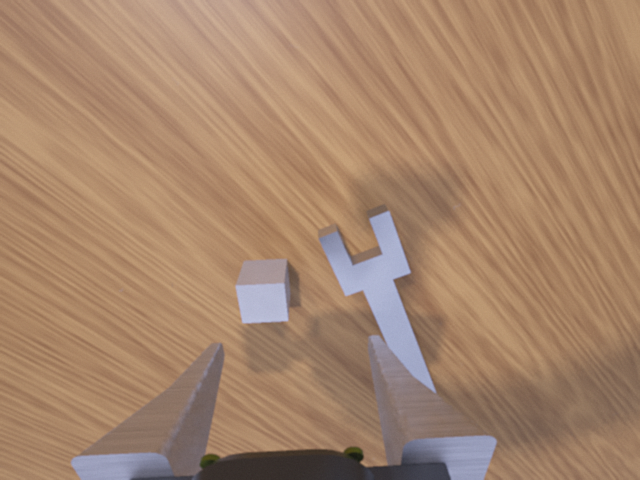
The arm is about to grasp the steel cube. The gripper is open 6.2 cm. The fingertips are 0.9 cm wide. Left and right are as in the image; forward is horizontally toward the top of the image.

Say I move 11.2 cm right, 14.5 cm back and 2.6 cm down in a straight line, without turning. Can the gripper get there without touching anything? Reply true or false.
true
